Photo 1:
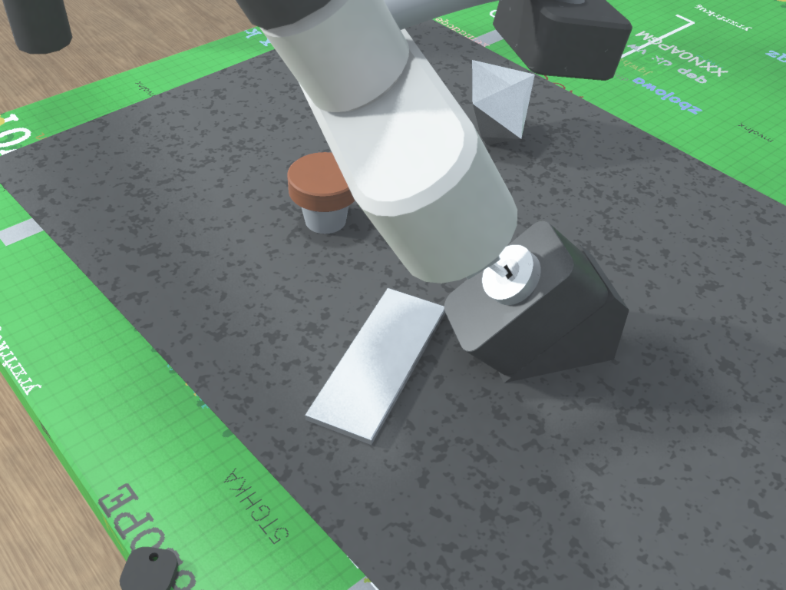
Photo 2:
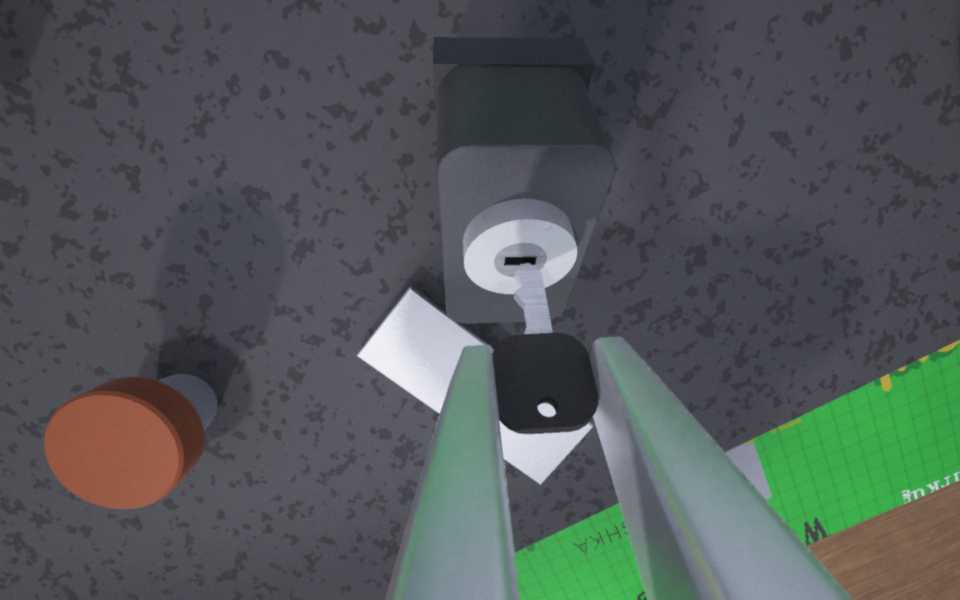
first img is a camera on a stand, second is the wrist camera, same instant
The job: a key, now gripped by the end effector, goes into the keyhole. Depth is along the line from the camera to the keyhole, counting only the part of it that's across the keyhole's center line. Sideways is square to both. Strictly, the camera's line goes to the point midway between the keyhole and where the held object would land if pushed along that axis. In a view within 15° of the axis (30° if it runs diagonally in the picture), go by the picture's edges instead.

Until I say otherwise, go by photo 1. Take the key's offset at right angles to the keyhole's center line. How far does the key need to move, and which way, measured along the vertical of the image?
1 mm toward the top
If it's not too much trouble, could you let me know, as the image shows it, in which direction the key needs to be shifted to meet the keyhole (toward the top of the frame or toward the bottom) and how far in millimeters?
Toward the top of the frame, 1 mm
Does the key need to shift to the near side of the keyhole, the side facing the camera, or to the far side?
far
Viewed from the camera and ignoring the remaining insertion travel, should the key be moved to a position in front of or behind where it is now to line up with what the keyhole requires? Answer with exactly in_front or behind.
behind
